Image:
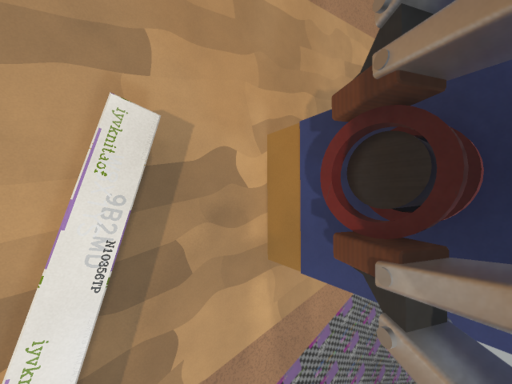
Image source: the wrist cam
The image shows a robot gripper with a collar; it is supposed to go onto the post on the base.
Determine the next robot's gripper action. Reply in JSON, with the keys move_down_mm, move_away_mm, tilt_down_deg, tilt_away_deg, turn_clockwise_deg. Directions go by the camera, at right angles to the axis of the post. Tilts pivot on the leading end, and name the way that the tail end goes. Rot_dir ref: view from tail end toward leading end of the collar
{"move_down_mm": -1.3, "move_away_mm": 0.3, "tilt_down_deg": 0, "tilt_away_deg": 0, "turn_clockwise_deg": 0}
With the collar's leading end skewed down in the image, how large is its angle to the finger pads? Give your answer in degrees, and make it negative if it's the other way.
0.0
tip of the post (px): [383, 170]
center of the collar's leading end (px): [382, 174]
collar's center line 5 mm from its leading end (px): [375, 173]
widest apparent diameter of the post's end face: 86 px
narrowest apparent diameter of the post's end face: 76 px
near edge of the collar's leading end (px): [465, 187]
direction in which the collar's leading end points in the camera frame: [0.79, 0.00, 0.62]
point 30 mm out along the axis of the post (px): [329, 161]
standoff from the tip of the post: 0.2 mm
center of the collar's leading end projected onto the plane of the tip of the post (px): [383, 174]
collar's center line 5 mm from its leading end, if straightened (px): [375, 173]
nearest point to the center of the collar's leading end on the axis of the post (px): [382, 170]
